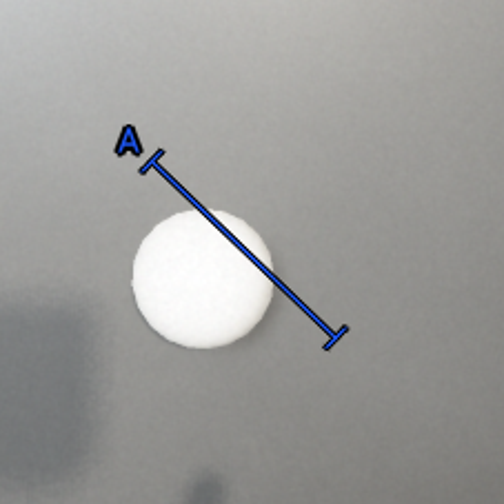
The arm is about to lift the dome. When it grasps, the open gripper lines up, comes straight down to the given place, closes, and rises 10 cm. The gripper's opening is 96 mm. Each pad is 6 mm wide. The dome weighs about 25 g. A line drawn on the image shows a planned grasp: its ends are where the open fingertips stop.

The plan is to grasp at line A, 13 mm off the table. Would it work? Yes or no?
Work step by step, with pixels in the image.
Open fingertips: (151, 161) and (335, 338)
Way in: clear.
The fingers overlap it by 8 mm from their tips.
They meet a corner or a slope.
That's too steep for friction to hold.
Answer: No
